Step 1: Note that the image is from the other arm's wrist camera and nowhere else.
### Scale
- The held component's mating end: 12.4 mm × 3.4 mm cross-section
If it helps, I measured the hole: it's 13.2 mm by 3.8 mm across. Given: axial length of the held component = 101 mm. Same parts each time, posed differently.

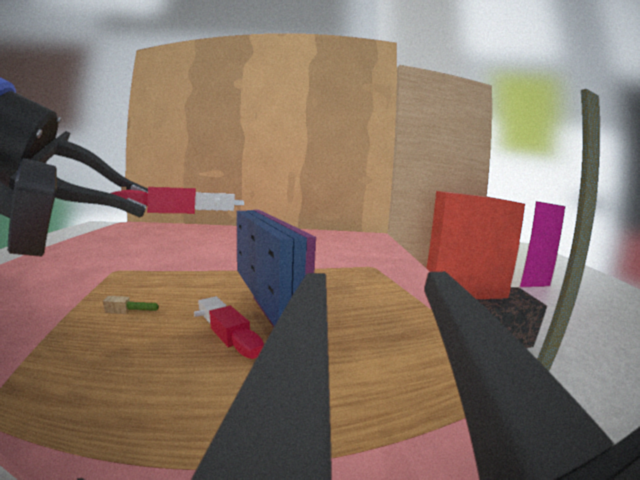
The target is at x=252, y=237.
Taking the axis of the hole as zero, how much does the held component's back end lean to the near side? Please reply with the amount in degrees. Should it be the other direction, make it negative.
4
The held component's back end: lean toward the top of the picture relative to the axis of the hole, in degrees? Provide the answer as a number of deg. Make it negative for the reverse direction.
3

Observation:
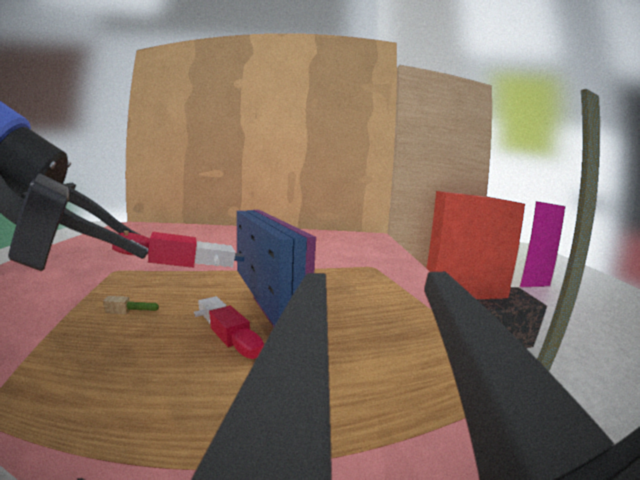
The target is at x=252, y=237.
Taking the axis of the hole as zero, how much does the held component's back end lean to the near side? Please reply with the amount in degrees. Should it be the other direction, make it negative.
2
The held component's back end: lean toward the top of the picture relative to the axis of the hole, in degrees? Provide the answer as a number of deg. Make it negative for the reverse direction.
10

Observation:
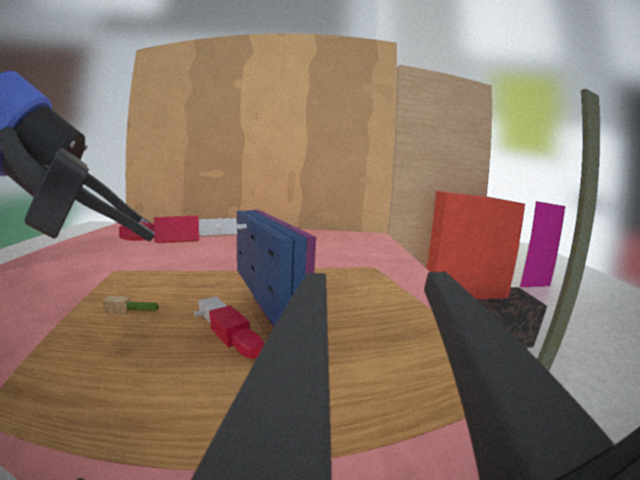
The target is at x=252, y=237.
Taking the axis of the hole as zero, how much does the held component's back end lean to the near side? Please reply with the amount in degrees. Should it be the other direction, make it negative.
-2
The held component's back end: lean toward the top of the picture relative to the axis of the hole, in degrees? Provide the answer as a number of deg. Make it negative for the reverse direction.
0

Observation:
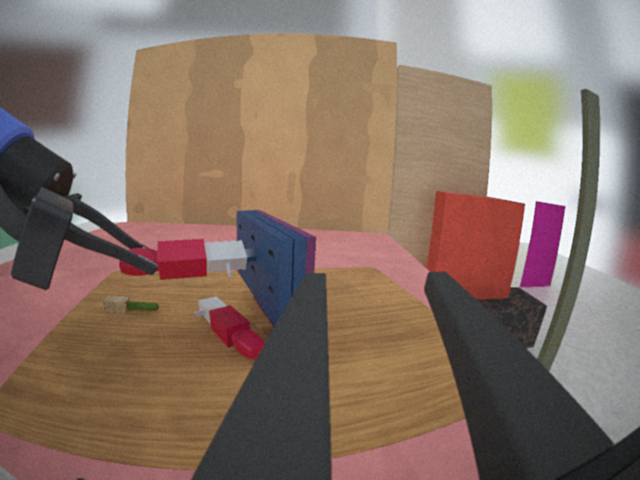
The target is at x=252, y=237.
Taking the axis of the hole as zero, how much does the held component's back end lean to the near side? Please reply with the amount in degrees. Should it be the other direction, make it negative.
0
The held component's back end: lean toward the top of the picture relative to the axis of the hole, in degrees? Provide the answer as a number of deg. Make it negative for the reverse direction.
0

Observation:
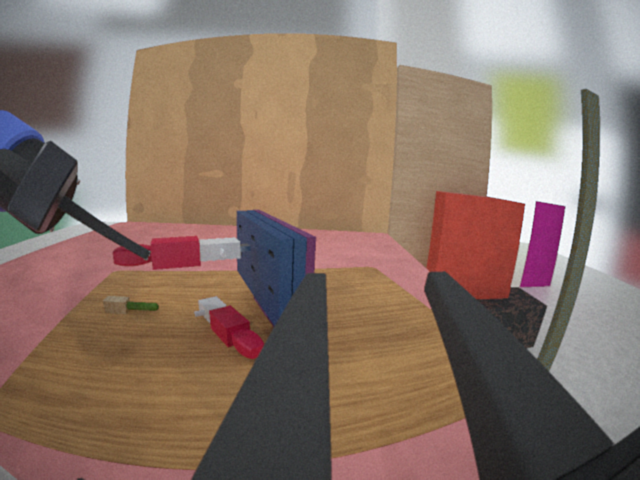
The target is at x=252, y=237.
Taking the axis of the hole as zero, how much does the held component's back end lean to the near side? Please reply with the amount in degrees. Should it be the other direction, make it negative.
1
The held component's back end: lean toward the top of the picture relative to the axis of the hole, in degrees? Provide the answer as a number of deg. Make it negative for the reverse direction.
0

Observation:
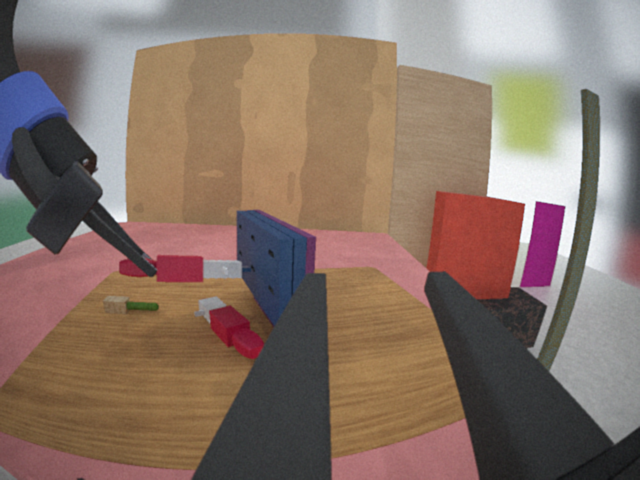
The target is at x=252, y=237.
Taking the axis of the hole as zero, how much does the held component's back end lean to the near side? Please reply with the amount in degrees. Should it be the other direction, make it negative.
3
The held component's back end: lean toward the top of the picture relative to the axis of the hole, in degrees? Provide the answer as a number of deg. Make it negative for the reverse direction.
5

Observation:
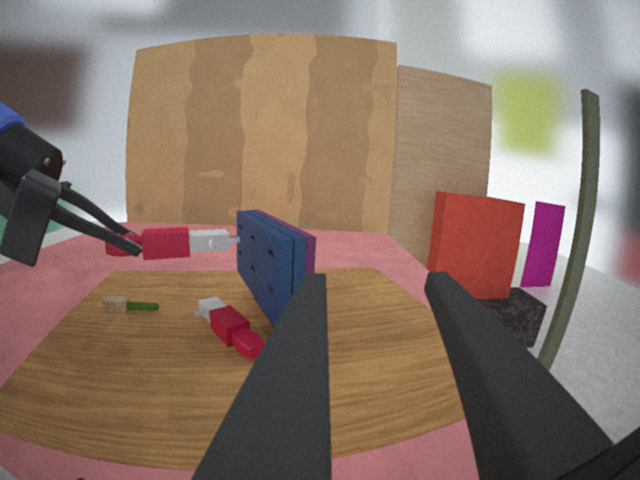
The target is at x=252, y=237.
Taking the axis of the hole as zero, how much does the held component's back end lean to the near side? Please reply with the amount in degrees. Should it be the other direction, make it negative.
0
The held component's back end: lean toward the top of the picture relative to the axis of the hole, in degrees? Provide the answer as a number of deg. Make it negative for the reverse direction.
0
